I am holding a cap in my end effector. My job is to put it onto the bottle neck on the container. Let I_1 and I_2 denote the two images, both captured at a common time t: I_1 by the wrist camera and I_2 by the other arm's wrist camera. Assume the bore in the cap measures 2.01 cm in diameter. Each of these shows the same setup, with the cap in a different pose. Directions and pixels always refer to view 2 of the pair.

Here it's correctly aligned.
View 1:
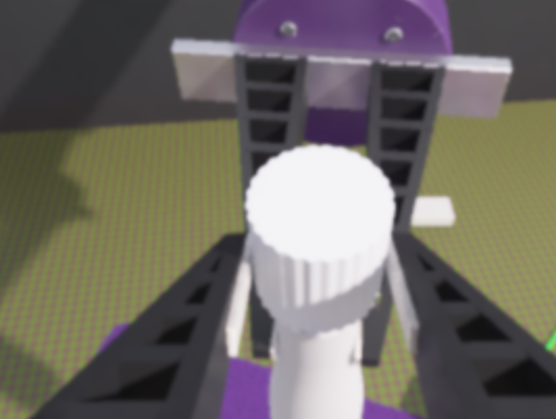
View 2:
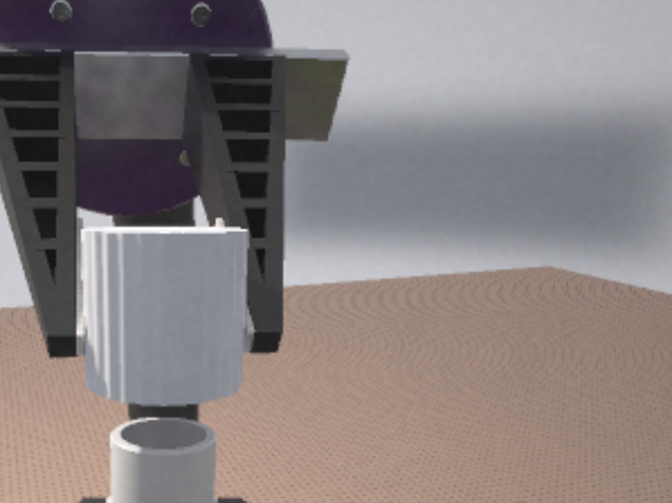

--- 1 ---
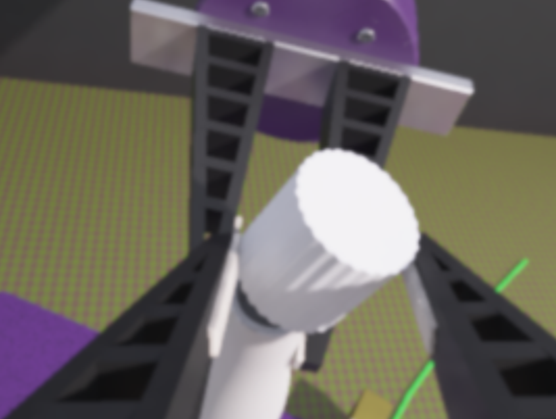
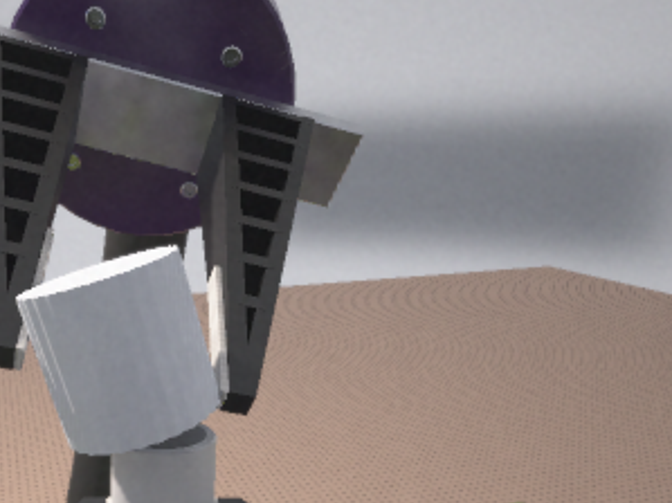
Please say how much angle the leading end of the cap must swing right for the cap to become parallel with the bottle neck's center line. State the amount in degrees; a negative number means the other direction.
-17
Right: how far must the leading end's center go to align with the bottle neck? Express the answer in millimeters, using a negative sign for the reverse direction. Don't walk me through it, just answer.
3.2
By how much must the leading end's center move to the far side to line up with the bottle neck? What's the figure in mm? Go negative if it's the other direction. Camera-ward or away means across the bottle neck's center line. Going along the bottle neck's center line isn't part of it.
3.5
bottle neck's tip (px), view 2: [163, 433]

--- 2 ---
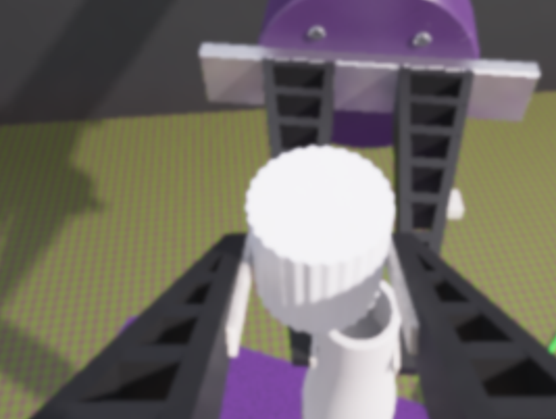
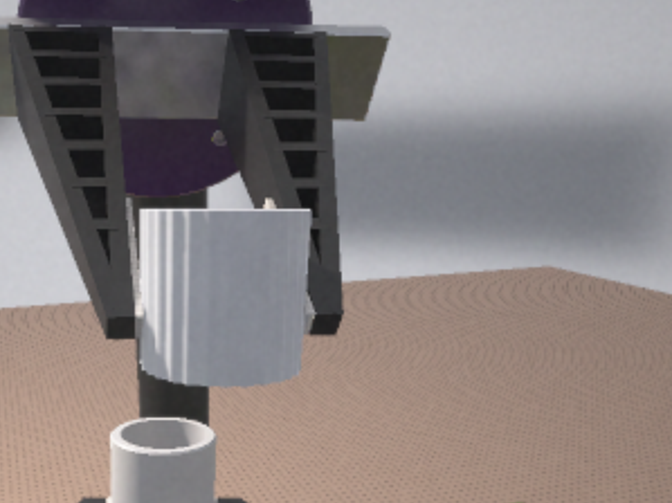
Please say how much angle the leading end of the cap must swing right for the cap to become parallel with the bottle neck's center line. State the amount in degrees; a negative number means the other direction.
0
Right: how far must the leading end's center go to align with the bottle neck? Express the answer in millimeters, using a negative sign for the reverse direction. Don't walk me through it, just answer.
-9.2
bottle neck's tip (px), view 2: [163, 433]

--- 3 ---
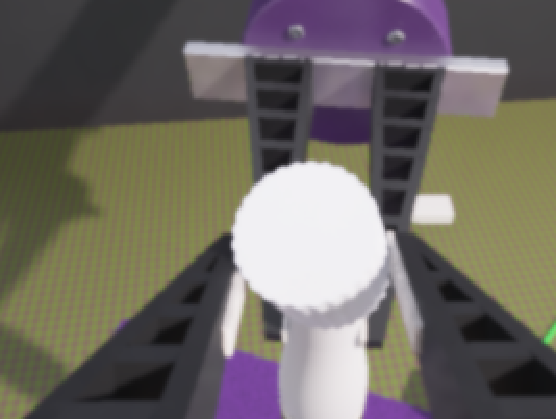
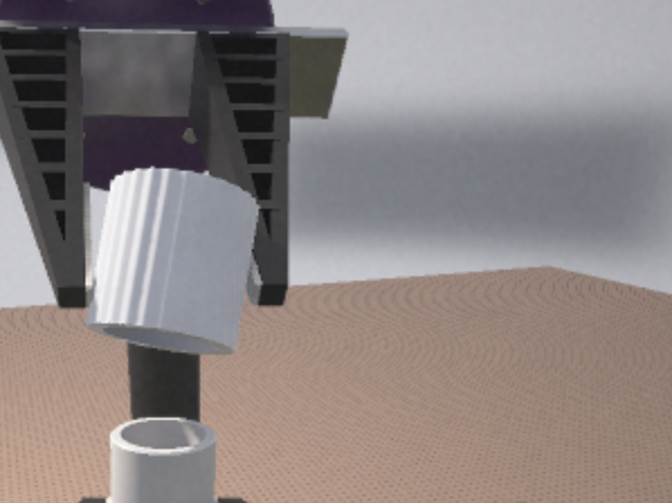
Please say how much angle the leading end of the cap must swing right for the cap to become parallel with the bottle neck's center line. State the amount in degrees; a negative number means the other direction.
9
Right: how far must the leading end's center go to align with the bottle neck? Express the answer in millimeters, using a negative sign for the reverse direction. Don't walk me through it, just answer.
0.6
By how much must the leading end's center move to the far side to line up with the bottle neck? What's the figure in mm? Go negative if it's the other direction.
-5.2
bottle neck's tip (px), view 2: [163, 433]
